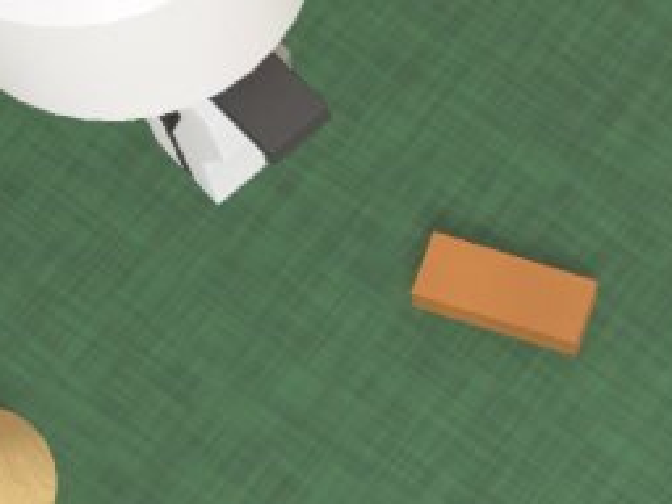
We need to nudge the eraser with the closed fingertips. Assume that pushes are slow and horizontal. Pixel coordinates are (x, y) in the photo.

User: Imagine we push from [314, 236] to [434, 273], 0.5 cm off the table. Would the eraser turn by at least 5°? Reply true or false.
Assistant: false

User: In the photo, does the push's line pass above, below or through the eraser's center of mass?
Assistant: Through it

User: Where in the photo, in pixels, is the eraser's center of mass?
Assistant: [505, 293]
